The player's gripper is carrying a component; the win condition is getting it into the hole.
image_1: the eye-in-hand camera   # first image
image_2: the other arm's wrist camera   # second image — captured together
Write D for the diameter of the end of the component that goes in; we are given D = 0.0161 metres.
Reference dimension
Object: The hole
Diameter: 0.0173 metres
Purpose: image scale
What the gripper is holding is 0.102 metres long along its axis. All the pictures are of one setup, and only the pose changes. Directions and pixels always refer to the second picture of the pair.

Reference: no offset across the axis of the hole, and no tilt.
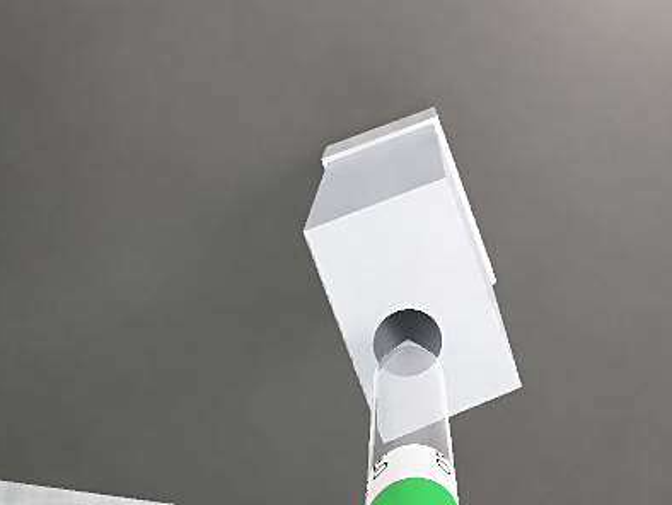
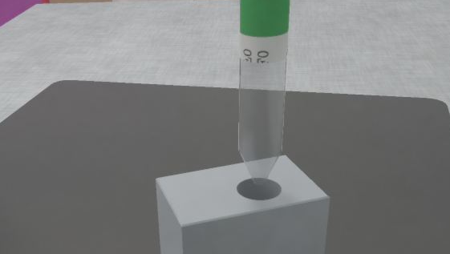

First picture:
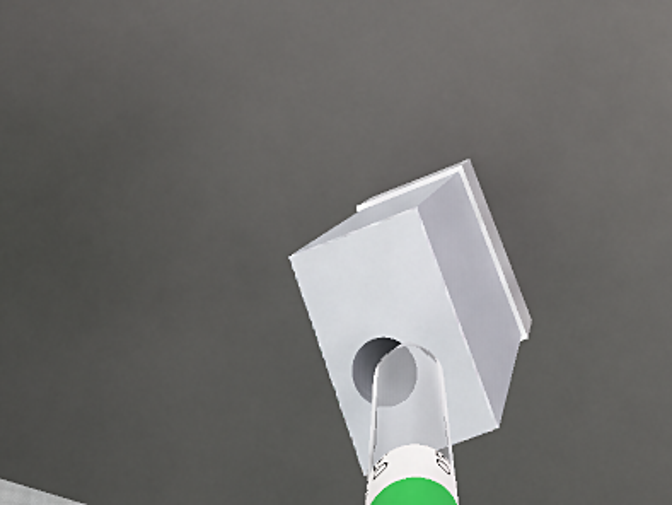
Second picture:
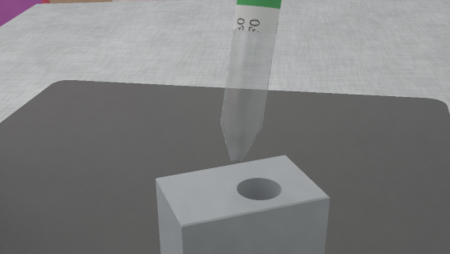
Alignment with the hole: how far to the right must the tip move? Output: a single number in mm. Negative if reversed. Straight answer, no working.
9.2
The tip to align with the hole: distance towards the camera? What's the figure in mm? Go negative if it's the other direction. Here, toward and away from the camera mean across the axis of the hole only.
7.8
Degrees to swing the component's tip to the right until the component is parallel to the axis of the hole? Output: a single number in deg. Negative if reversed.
7
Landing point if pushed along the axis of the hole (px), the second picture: (235, 178)

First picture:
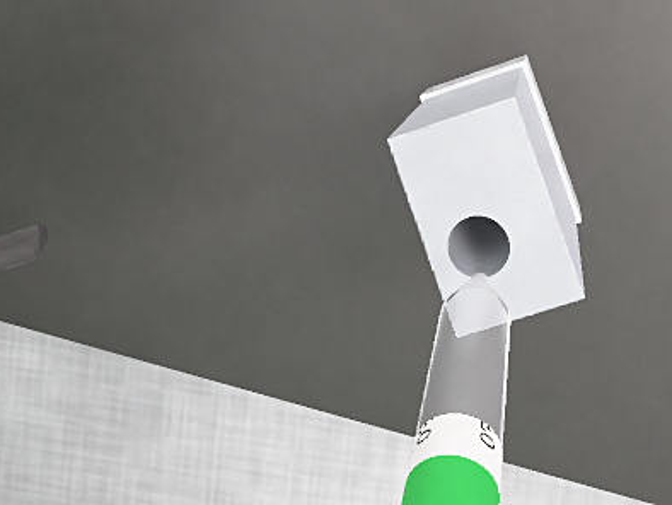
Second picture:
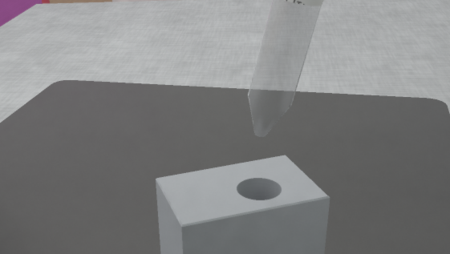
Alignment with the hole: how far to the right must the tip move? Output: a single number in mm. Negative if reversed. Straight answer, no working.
0.3
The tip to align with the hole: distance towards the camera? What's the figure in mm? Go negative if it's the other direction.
2.4
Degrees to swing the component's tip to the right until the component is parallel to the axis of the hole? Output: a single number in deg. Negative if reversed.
13
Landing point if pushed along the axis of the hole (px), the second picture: (258, 185)
